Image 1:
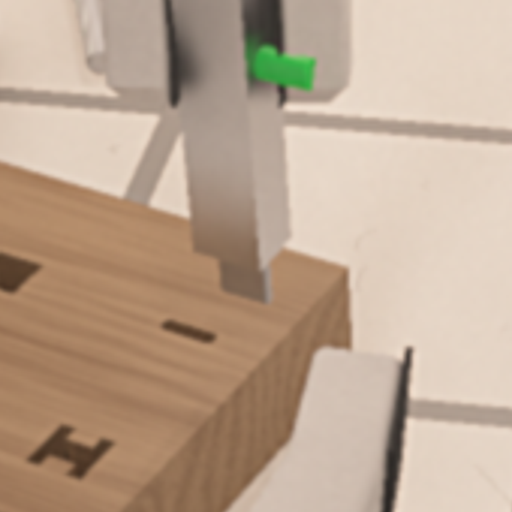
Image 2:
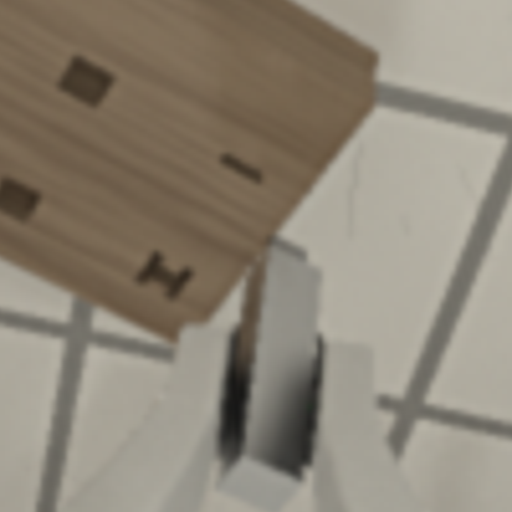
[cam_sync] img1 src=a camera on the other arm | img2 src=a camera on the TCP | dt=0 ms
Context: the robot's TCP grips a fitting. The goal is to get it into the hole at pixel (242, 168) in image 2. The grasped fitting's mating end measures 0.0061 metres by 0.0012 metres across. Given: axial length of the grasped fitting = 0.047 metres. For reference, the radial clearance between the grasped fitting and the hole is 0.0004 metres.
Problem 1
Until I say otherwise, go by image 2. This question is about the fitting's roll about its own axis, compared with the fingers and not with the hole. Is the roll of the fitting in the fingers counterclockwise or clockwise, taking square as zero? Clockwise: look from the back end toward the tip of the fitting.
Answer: Clockwise

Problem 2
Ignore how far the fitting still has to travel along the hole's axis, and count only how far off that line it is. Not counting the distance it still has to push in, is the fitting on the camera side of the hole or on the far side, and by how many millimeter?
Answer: On the far side, 5 mm.
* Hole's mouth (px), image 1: (188, 331)
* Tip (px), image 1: (246, 295)
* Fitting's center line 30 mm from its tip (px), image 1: (226, 51)
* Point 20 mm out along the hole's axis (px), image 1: (173, 180)
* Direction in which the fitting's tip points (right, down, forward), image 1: [0.00, 0.75, 0.66]
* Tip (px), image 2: (287, 244)
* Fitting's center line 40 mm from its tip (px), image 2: (264, 446)
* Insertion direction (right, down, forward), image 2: [0.06, -0.69, 0.72]
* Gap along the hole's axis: 9 mm
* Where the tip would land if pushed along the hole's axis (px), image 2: (291, 206)
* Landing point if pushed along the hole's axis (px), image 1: (252, 362)

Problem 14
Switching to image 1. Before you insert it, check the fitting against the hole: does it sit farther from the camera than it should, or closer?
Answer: Closer

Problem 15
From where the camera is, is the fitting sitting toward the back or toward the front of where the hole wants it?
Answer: front
